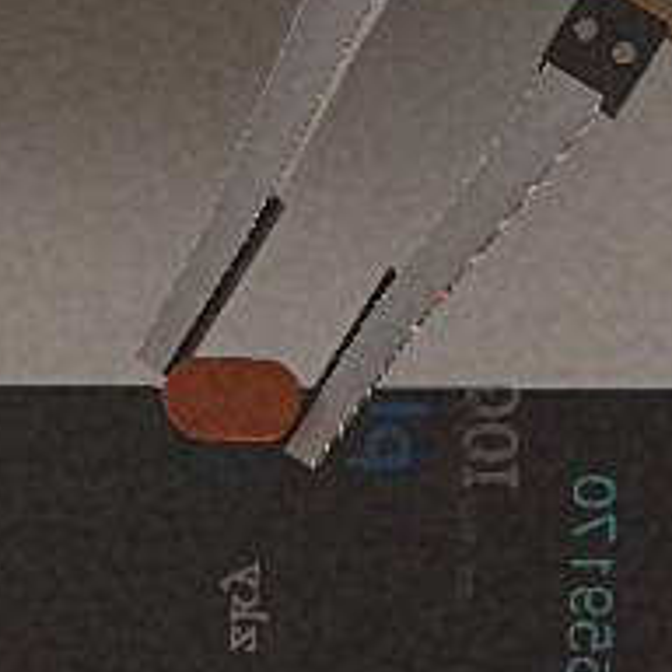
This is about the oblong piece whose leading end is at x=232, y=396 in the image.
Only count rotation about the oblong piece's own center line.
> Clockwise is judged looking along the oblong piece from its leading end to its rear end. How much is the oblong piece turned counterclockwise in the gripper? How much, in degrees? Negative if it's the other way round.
30
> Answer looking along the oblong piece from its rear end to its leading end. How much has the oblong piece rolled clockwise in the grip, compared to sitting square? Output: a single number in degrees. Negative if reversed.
30
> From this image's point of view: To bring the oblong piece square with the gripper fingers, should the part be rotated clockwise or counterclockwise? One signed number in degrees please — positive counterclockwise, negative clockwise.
-30
